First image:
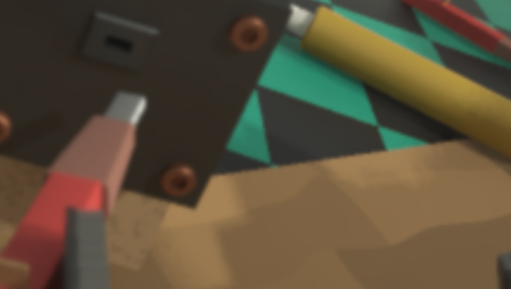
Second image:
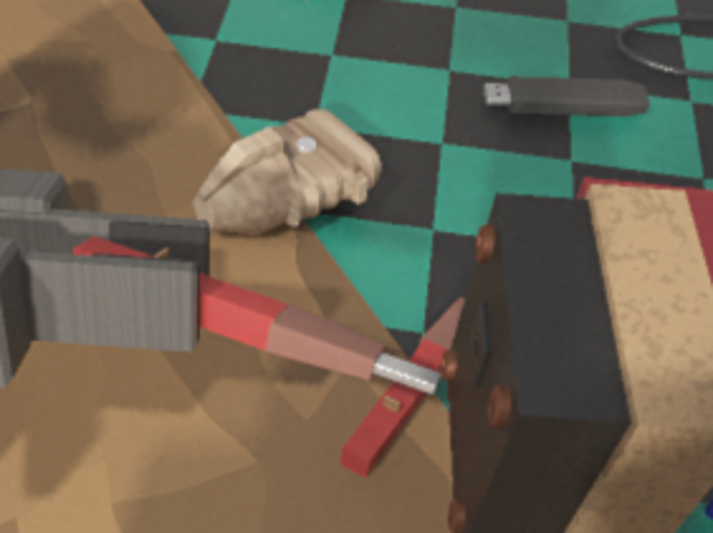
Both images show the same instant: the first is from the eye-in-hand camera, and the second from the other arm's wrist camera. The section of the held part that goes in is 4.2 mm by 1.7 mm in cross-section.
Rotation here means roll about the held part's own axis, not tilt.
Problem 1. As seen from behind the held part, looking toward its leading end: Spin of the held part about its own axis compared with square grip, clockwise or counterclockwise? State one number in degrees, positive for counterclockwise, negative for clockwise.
-1
